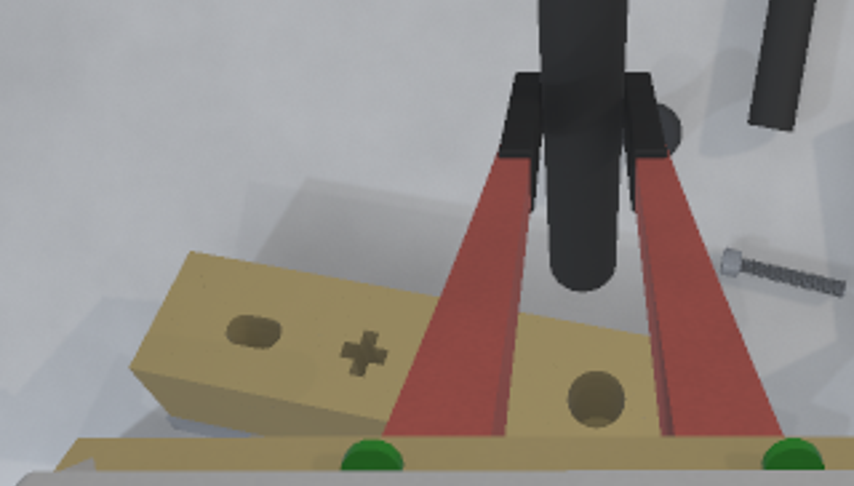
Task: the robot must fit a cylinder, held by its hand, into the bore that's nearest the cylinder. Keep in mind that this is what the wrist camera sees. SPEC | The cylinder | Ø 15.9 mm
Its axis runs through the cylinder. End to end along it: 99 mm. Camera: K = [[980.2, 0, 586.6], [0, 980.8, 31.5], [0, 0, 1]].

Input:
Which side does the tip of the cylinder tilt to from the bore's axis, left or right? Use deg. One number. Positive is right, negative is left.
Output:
-1.0
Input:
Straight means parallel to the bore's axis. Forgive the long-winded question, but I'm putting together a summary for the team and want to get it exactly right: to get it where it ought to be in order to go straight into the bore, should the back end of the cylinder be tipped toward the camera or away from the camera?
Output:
Toward
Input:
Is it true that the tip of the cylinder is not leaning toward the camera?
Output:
No
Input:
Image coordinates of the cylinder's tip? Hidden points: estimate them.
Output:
[582, 261]
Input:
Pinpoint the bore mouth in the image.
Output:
[596, 398]
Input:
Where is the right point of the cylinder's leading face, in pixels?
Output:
[616, 261]
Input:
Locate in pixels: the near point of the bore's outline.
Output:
[597, 428]
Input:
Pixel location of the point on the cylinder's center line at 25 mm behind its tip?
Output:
[582, 202]
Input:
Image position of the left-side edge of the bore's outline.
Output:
[567, 399]
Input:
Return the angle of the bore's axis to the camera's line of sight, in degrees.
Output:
21.2
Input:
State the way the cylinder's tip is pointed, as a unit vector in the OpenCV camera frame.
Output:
[0.00, 0.69, 0.72]
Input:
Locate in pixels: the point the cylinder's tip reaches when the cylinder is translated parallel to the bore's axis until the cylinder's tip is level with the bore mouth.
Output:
[587, 402]
